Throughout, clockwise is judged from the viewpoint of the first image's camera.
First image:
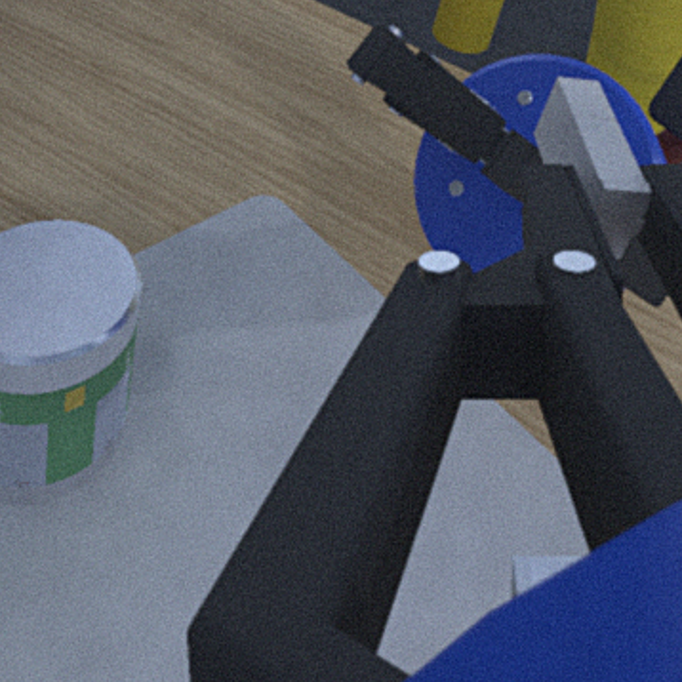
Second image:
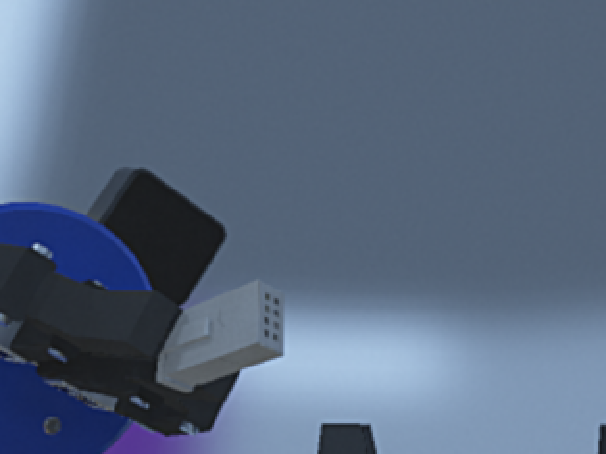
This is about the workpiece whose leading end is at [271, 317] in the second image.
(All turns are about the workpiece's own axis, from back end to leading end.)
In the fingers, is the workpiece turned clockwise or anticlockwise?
clockwise
